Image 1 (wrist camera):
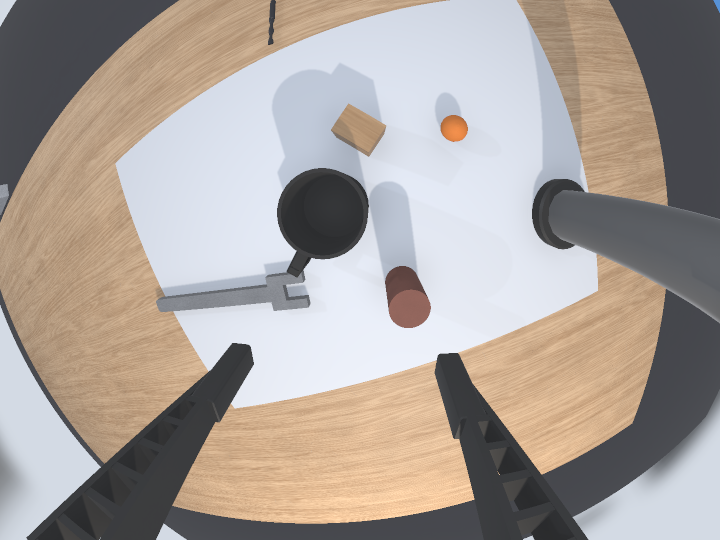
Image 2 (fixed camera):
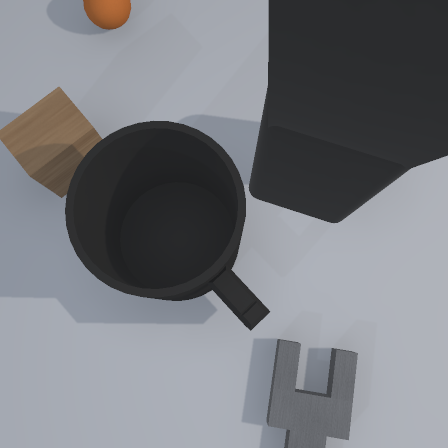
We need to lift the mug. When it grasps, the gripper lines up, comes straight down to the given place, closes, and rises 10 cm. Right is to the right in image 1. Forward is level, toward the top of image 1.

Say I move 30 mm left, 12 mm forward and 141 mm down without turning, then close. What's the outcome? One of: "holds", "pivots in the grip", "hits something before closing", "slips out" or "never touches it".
slips out
